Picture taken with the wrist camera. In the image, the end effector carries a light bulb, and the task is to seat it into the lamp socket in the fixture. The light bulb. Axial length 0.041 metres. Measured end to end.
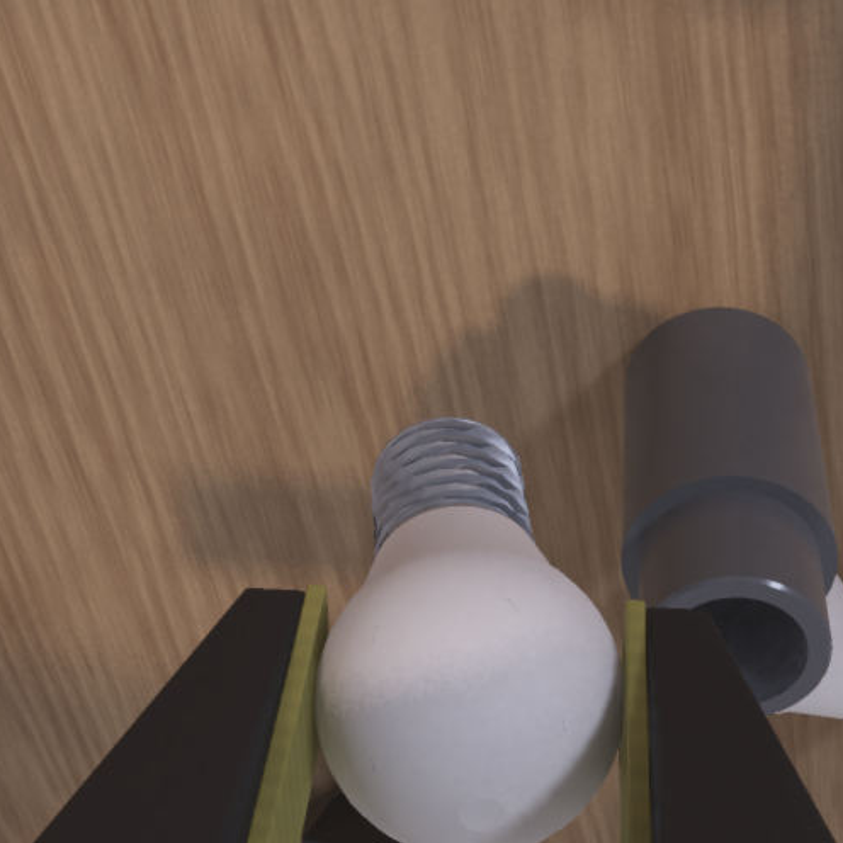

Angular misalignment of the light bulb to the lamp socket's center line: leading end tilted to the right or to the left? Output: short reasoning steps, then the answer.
Leading end at (446, 475)
30 mm back along its center line: (471, 706)
If it were straight, that would be at (406, 706)
The difference has a component of 64.4 px to the right
At about 13.09 px/mm, that's 64.4 / 13.09 = 4.9 mm
Its tail end leans asin(4.9 / 30) = 9° that way, so its leading end points to the left
=> Left

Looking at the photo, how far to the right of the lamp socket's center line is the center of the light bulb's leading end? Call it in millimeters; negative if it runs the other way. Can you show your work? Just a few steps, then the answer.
Leading end at (446, 475), lamp socket at (734, 653)
Gap along the axis ≈ 10.2 mm
Pushed straight in, it lands at (456, 413)
Its miss has a component of 285.8 px to the left
Scale that way ≈ 9.94 px/mm
Offset = 285.8 / 9.94 = 28.8 mm
=> -28.8

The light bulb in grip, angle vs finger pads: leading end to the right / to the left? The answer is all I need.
Left

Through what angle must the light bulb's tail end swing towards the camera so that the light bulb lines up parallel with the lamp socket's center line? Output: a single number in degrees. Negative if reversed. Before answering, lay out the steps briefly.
If it were straight, the light bulb would be seen about 36° from end-on
It's seen about 36° from end-on
Its tail end leans 36 - 36 = 0°
=> 0

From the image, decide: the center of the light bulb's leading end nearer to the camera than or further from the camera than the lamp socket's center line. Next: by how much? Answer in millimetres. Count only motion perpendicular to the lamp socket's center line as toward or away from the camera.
29.1 mm nearer
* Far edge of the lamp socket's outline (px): (729, 705)
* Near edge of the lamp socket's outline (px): (740, 597)
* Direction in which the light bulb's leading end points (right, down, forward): [-0.08, -0.55, 0.83]
